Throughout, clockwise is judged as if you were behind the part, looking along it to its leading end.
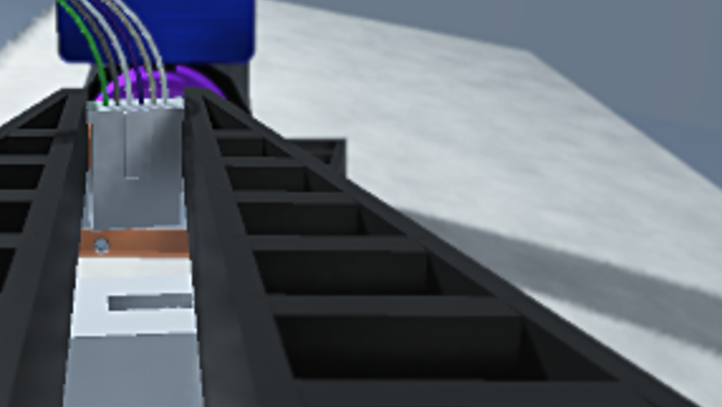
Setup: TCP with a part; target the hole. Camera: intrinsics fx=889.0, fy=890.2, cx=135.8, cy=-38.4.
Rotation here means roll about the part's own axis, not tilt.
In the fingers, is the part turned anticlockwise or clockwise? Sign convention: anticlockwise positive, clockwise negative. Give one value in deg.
8

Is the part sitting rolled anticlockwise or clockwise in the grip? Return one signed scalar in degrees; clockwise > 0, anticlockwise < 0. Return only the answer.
-8
